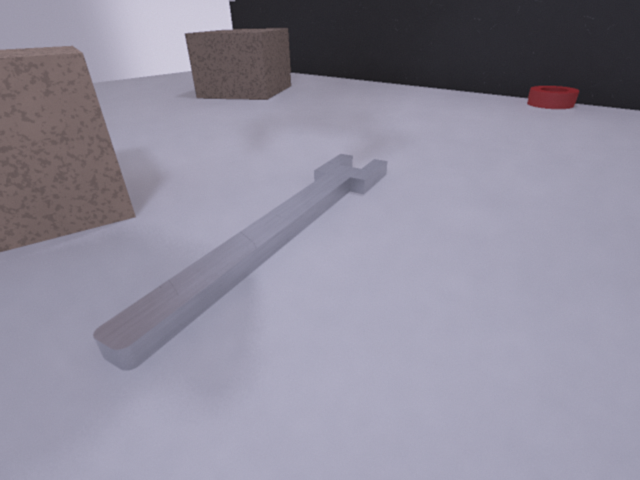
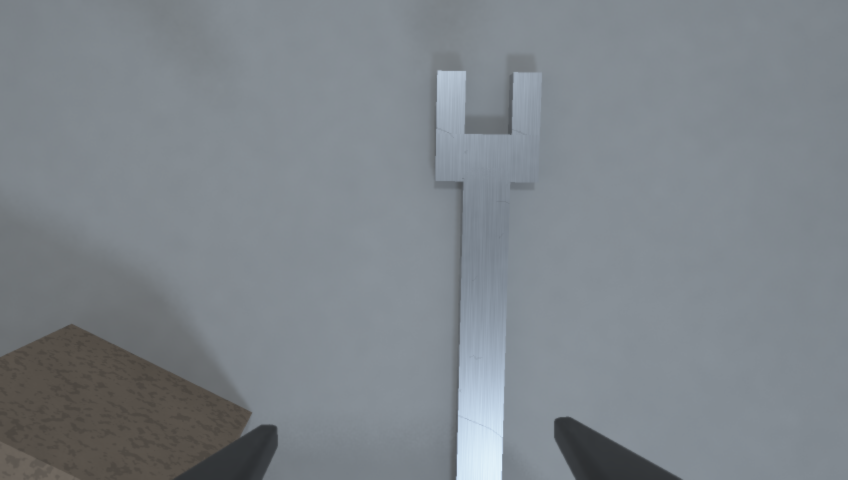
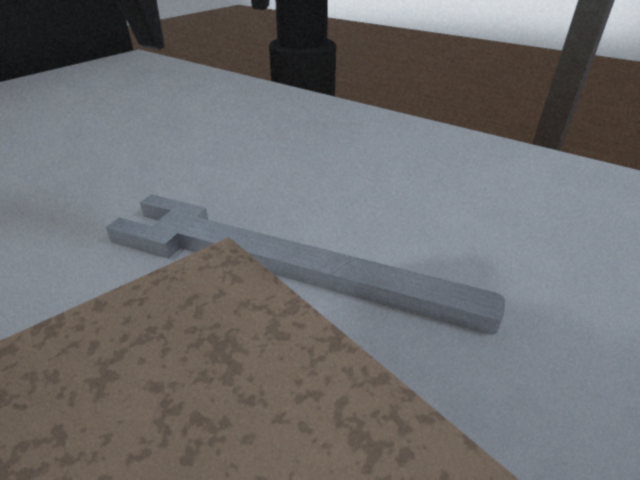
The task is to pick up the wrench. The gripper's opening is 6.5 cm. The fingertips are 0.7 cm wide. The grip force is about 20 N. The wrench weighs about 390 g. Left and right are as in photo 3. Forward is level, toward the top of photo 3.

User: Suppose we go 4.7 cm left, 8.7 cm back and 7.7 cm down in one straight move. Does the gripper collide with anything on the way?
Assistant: No
